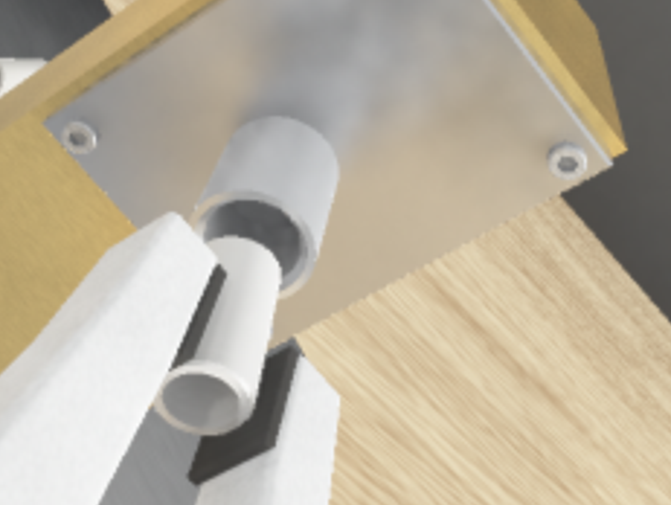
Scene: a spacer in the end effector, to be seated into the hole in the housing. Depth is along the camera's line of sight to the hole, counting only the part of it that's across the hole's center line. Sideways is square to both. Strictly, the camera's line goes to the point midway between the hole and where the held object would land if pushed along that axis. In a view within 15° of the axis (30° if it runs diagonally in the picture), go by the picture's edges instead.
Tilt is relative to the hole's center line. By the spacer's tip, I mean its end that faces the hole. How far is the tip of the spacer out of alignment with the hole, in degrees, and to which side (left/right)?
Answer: 5 degrees, left

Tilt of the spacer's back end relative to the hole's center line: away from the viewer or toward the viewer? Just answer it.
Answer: away

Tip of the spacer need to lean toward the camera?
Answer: No
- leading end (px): [235, 271]
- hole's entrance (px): [250, 247]
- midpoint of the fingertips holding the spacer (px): [224, 327]
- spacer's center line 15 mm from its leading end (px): [211, 361]
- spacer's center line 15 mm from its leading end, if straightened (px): [204, 352]
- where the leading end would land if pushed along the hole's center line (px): [245, 247]
